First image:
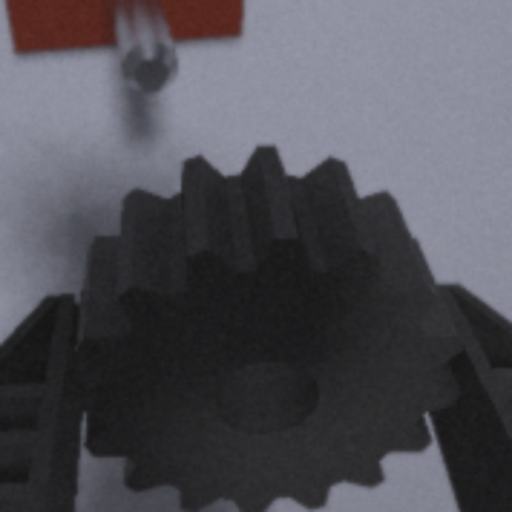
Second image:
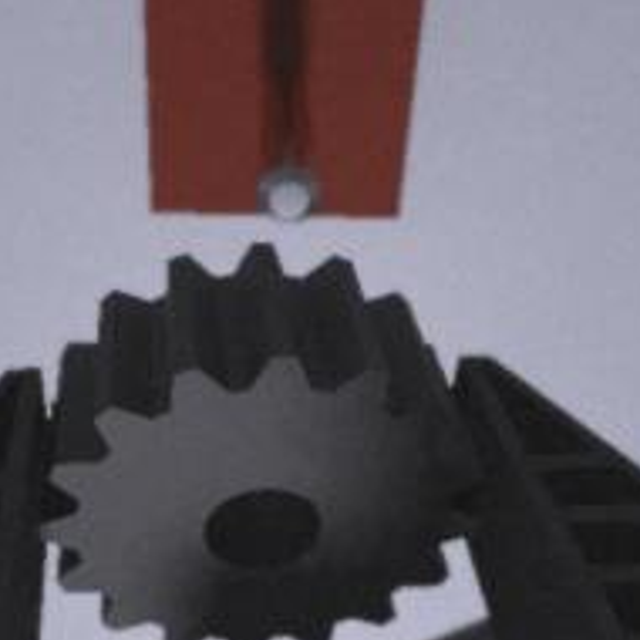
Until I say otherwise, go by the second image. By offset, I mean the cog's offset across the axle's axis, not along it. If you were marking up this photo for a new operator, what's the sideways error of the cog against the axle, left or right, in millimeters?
Left, 5.7 mm
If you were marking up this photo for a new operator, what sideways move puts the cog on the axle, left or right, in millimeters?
Right, 5.7 mm
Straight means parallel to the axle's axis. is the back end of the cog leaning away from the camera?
yes
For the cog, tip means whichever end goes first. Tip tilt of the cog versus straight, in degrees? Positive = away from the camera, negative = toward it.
-7°
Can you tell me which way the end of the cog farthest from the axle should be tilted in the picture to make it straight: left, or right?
Left
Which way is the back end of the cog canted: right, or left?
It's canted right.
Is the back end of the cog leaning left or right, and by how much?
Right, 7°
